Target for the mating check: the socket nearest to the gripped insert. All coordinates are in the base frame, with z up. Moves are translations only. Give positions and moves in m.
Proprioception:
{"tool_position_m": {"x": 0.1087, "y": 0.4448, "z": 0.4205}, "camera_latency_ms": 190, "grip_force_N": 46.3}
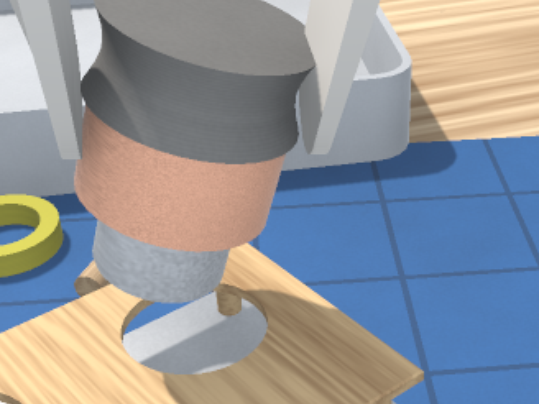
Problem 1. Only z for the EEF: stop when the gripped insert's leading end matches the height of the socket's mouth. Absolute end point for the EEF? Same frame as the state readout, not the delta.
{"x": 0.1087, "y": 0.4448, "z": 0.4103}
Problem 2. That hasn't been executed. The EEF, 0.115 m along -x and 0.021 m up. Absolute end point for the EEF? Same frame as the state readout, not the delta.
{"x": -0.0063, "y": 0.4448, "z": 0.4415}
